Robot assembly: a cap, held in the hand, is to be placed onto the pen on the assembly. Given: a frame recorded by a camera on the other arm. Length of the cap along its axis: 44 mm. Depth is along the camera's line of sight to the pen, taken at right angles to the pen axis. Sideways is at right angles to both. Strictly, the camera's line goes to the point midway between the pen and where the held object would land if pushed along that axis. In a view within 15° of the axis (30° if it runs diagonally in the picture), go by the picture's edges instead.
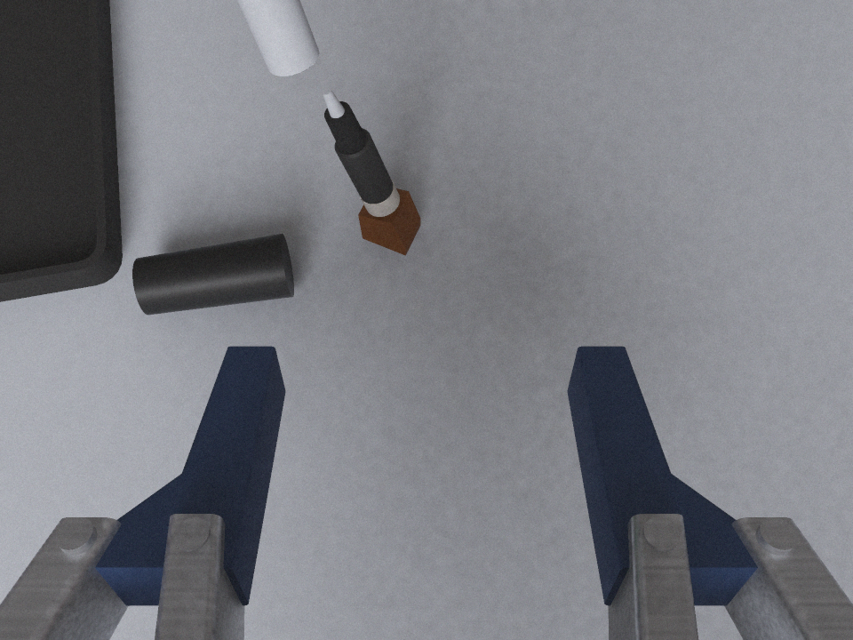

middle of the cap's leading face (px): (294,60)
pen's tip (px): (326,91)
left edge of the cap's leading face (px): (269,71)
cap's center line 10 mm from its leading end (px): (275,15)
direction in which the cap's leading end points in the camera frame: [0.22, 0.59, 0.78]
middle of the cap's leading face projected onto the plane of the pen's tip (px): (311,93)
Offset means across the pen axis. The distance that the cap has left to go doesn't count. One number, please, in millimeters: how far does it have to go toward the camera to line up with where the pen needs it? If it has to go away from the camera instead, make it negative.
+1.4 mm
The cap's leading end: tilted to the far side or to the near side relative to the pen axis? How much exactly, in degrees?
near side, 9°
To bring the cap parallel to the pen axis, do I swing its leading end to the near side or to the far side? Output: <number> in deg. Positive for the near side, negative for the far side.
-9
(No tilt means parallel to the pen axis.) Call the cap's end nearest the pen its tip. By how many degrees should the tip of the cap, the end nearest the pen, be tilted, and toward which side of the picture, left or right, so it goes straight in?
5° to the right
